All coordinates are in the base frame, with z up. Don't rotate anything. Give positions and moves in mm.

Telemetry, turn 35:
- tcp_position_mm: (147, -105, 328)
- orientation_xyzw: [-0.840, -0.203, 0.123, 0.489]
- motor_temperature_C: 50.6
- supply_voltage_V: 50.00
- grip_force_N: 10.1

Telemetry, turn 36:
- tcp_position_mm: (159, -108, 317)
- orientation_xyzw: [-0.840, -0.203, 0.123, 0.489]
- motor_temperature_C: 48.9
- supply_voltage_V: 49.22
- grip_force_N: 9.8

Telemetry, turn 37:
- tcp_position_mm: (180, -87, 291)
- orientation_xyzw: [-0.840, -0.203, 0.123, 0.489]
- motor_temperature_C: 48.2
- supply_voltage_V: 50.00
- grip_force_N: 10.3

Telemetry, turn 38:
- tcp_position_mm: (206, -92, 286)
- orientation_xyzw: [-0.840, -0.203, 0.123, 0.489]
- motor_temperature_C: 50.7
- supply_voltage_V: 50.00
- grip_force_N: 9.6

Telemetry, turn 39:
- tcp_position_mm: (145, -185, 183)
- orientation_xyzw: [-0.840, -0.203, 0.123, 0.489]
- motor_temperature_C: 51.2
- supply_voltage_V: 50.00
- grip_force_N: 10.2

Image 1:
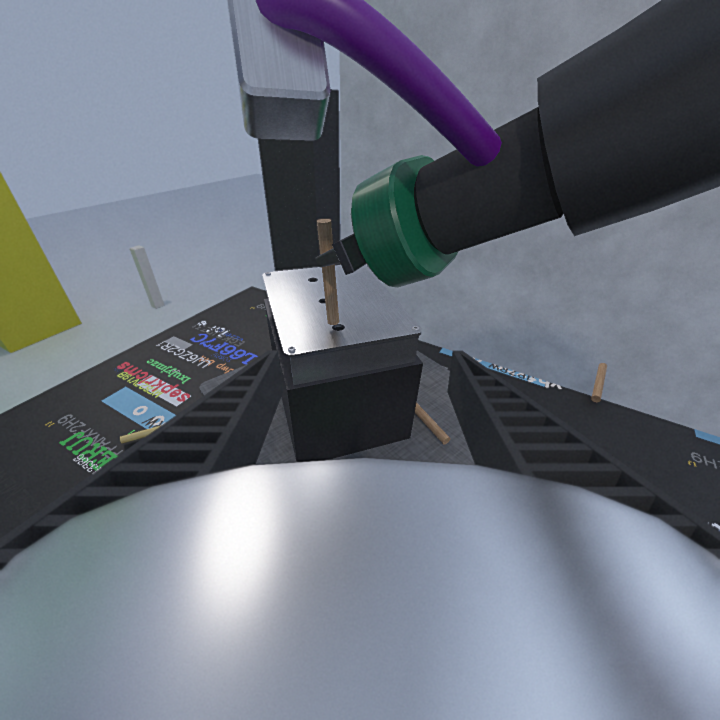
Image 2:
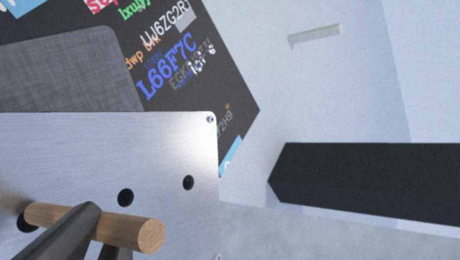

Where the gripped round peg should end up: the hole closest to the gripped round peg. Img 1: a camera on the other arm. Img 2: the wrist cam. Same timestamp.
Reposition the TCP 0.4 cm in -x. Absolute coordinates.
(141, -185, 183)

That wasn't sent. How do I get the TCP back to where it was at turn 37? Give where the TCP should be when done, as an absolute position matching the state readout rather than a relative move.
(180, -87, 291)

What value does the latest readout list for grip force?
10.2 N
